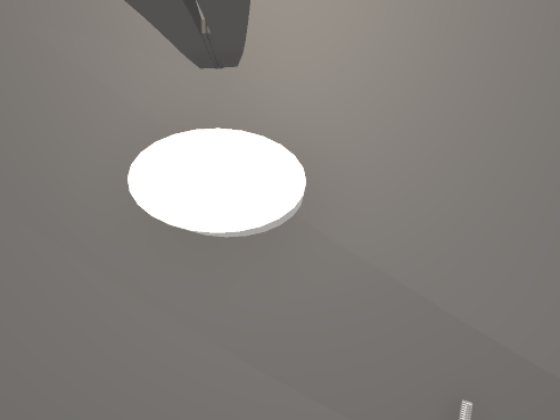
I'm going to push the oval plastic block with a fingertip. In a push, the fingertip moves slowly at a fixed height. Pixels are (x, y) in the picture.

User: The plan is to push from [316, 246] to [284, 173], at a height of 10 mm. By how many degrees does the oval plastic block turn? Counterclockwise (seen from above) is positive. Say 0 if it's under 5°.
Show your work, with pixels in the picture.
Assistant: In the picture, it goes mostly up.
The center of mass is at [222, 186].
The push's line passes right of the center of mass.
Pushing up, right of the center of mass, turns it counterclockwise.
Answer: 29
